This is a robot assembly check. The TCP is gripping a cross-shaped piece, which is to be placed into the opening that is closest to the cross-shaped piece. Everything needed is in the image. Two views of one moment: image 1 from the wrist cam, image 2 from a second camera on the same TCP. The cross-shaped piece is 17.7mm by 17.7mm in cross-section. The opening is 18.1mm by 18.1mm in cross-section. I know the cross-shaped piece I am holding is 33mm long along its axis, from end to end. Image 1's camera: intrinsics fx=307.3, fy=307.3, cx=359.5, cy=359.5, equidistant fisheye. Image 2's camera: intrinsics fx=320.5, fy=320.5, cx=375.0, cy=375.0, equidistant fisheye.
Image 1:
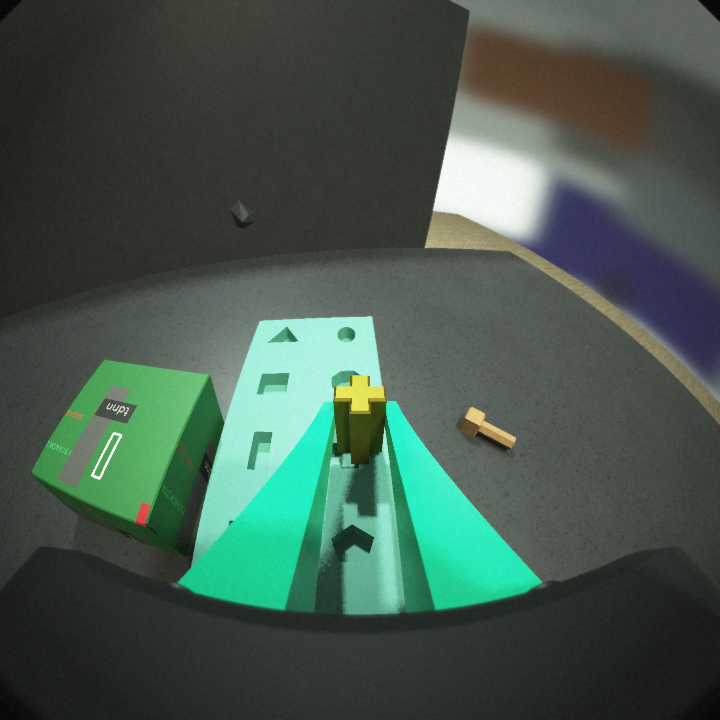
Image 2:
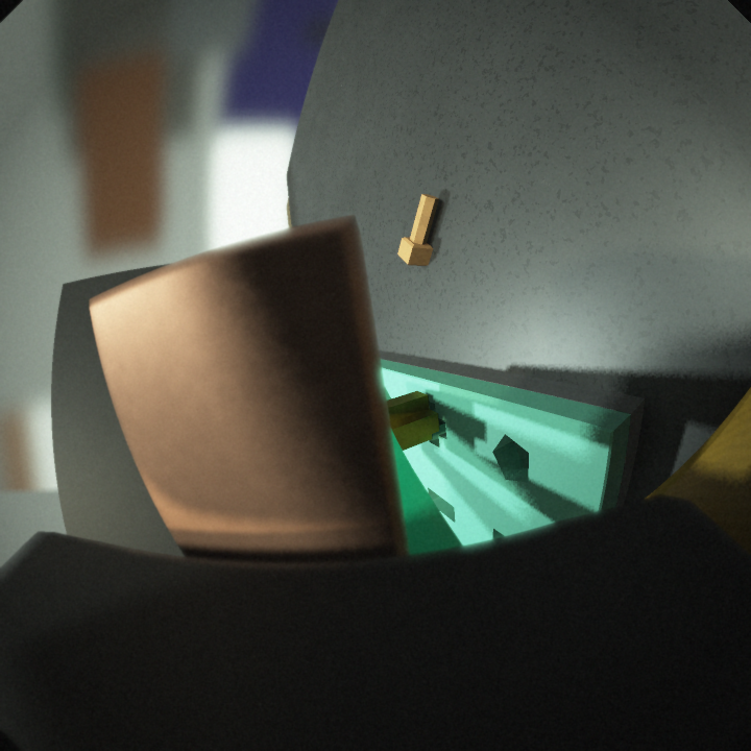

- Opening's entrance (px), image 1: (349, 449)
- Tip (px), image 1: (360, 446)
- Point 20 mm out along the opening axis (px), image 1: (347, 420)
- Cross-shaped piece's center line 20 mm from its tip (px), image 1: (360, 416)
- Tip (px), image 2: (426, 414)
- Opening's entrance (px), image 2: (431, 423)
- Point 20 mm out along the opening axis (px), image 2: (385, 441)
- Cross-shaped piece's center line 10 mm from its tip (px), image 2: (403, 422)
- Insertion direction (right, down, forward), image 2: [0.90, -0.25, 0.37]
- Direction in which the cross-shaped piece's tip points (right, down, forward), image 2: [0.90, -0.25, 0.37]
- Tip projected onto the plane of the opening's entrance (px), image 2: (430, 413)
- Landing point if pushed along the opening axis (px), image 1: (360, 449)
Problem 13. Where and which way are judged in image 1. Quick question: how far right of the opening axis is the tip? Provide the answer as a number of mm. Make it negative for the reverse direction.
4.5
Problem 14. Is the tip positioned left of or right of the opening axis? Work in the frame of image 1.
Right
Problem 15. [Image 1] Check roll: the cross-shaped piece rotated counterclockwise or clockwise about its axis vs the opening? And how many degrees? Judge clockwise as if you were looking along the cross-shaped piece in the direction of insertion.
Clockwise, 3 degrees
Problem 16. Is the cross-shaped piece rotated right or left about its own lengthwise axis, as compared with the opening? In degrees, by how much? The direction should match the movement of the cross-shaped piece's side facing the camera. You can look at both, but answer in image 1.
Left, 3 degrees
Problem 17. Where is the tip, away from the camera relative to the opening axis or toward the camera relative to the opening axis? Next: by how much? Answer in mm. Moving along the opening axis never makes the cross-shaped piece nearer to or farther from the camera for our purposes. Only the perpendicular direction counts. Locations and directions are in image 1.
Away, 0.2 mm
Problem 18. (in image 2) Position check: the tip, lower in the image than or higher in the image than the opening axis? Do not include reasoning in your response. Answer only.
Higher
